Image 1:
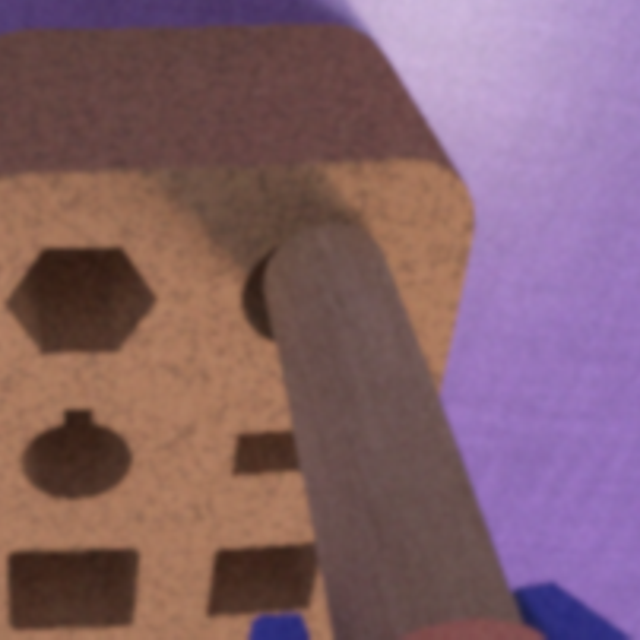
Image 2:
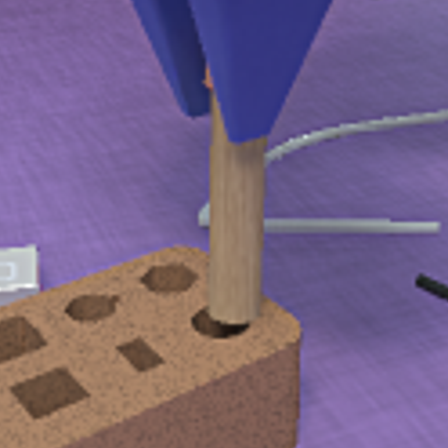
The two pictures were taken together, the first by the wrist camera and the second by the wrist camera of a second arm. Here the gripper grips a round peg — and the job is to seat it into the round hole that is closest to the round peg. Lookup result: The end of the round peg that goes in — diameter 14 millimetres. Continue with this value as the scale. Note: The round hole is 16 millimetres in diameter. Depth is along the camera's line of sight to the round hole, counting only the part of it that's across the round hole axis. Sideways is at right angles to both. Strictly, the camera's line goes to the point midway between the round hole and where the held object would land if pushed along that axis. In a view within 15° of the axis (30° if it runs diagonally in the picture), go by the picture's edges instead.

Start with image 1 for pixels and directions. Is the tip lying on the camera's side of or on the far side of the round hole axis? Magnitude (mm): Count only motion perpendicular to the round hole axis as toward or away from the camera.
3 mm to the camera's side
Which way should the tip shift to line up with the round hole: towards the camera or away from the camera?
Away
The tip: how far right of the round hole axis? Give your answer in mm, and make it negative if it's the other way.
2
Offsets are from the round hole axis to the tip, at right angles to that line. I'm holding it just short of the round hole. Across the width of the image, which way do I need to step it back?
To the left.
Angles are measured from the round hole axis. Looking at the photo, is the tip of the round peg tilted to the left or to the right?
To the right.
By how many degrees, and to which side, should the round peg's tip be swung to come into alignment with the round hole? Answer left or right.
2 degrees, left
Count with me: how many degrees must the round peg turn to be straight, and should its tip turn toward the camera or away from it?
7 degrees, toward the camera.
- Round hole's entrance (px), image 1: (309, 292)
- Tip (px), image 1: (326, 278)
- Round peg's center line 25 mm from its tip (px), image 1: (365, 410)
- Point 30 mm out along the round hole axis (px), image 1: (372, 473)
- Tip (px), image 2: (234, 311)
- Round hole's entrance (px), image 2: (221, 320)
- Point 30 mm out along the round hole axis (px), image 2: (219, 221)
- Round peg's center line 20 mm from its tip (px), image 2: (236, 241)
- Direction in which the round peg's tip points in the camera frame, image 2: [-0.02, 0.94, 0.33]
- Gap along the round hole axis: 2 mm
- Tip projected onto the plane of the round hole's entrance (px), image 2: (234, 318)
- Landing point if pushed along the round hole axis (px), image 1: (322, 267)
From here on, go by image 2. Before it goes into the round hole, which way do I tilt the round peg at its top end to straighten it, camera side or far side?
Camera side
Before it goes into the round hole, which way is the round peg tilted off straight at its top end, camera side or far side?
Far side
